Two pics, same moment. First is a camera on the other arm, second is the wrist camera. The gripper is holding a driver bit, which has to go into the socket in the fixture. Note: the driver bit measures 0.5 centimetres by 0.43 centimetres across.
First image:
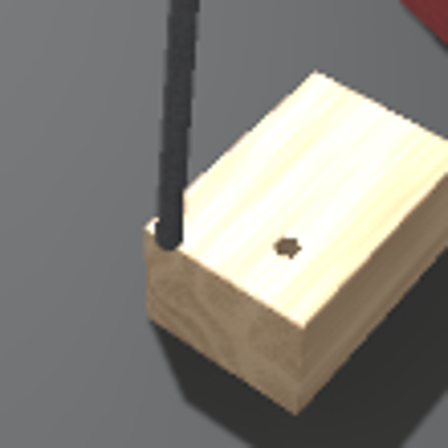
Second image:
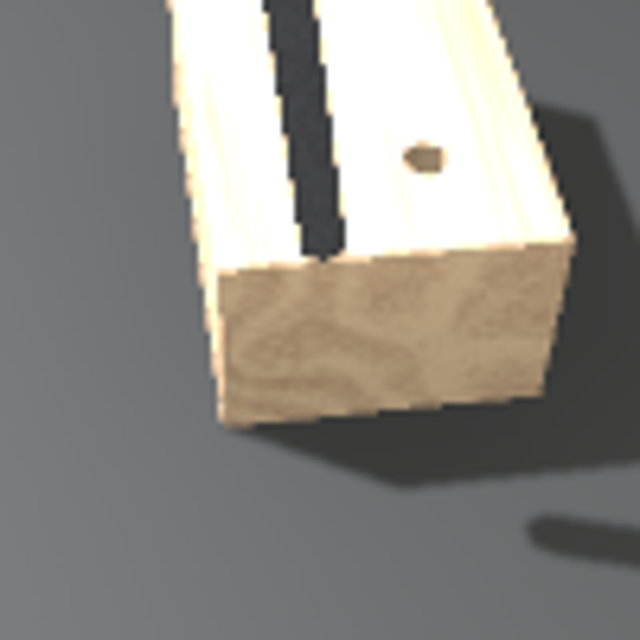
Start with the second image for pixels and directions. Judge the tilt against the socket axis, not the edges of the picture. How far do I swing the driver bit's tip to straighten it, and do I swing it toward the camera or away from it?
11°, away from the camera
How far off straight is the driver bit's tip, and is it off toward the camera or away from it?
11°, toward the camera
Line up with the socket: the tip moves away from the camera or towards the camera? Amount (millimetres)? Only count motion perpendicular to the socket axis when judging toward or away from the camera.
away, 20 mm
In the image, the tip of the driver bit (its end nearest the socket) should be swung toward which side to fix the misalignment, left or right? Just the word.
left
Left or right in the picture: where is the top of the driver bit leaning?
Left
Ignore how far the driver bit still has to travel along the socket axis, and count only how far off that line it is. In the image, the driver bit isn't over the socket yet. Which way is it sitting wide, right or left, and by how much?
Left, 9 mm
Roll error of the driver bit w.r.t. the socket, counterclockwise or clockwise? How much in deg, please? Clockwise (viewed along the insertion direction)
Unclear from this view: probably between 31 degrees clockwise and 7 degrees counterclockwise. I'd look again from closer, or from another side.
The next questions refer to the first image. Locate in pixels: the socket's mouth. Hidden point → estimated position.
x=287, y=247
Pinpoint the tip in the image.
x=168, y=244
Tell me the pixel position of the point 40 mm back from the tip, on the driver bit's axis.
x=181, y=39
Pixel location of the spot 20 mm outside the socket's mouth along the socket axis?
x=292, y=170
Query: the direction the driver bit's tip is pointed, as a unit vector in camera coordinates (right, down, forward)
[-0.06, 0.87, 0.49]
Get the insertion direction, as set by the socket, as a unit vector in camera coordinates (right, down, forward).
[0.00, 0.73, 0.69]
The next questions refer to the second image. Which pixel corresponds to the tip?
x=323, y=248
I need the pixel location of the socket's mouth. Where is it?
x=426, y=159
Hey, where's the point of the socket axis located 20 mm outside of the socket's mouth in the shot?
x=441, y=8
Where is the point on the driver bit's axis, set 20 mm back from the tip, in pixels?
x=297, y=58
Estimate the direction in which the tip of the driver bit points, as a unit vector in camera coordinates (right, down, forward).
[0.16, 0.70, 0.69]
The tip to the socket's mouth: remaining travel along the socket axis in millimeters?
6 mm
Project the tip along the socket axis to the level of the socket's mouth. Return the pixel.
x=322, y=294
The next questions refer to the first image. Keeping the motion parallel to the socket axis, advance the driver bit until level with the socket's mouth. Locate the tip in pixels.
x=168, y=268
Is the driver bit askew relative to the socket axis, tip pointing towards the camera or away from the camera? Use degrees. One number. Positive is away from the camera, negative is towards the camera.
-14
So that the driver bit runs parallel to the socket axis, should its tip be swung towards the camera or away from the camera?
away
